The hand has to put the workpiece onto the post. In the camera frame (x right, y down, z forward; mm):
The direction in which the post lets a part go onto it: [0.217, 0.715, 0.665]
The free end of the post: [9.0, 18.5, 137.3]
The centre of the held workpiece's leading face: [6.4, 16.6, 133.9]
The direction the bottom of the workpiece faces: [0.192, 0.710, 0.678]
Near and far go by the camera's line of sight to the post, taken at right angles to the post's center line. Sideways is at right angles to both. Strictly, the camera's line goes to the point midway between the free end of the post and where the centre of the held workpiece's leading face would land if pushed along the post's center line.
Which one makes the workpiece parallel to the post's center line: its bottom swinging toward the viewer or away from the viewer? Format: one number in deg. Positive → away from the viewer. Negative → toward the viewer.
-1
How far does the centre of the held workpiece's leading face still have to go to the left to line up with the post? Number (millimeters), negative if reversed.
-1.9
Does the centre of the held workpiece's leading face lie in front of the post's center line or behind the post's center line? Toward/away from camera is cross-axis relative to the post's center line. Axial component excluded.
in front
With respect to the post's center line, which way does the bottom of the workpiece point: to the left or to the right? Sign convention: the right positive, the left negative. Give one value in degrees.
-1
